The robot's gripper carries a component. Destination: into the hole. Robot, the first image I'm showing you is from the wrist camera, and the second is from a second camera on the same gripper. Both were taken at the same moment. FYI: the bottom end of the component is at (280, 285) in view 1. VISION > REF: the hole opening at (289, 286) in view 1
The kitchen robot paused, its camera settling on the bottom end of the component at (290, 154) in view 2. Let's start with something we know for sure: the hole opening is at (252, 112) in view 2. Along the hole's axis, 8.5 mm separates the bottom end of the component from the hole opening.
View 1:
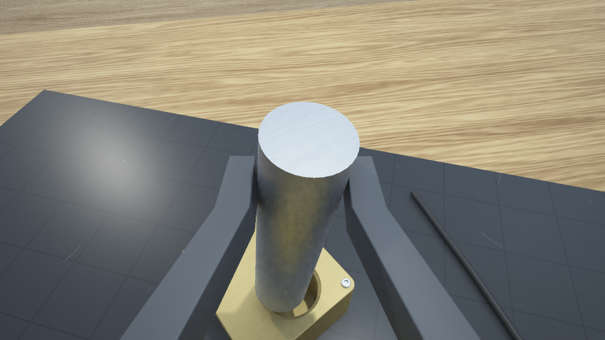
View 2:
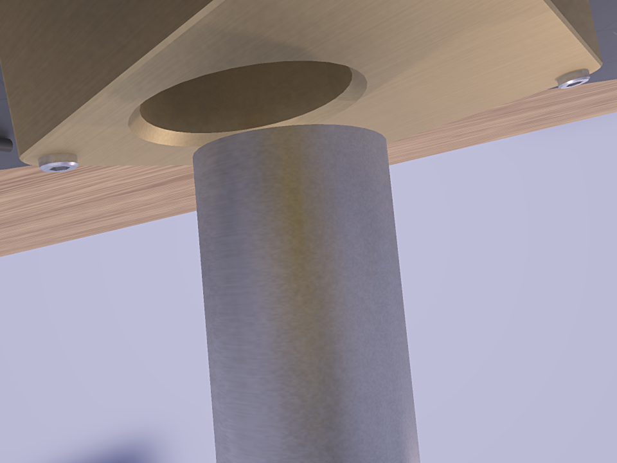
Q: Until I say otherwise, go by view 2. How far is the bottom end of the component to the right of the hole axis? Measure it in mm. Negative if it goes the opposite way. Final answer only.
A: 4.7
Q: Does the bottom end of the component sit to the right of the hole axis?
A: Yes
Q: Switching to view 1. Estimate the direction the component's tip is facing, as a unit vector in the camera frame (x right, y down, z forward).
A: [-0.11, 0.60, 0.79]
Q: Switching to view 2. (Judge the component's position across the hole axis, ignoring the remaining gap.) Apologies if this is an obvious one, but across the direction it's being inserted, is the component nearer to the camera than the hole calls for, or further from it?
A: nearer
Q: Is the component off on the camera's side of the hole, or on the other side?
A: the camera's side
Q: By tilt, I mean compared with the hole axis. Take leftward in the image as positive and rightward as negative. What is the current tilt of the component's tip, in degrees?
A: -6.6°
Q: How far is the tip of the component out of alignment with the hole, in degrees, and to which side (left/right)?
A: 6.6 degrees, right
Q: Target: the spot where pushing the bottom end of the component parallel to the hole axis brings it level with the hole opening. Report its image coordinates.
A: (279, 101)
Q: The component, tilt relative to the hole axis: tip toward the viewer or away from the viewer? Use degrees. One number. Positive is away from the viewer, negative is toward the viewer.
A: 2.4
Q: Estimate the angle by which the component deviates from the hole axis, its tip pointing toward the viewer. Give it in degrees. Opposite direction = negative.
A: -2.4
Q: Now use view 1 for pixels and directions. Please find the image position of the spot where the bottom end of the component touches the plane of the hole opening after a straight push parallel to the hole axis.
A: (281, 291)
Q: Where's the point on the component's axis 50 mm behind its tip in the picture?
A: (288, 248)
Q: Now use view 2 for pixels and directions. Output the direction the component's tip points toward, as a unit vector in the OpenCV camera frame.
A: [-0.09, -0.99, 0.06]
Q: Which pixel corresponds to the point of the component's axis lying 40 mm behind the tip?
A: (314, 414)
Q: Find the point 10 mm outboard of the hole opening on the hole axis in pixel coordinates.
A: (264, 172)
